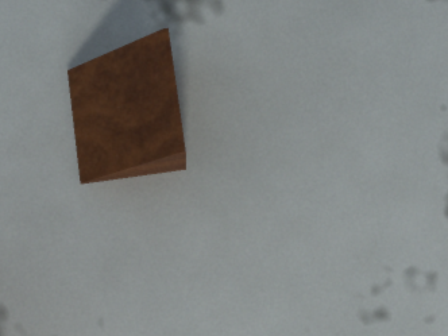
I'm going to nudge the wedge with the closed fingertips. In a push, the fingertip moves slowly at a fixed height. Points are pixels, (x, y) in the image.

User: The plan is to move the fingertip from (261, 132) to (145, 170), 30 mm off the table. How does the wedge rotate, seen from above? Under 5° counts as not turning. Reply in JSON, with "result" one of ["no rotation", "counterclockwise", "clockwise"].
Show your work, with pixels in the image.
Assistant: In the image, it goes mostly left.
The center of mass is at (139, 110). Projected to the push's height, it's at (138, 102).
The push's line passes below the center of mass.
Pushing left, below the center of mass, turns it clockwise.
Answer: {"result": "clockwise"}
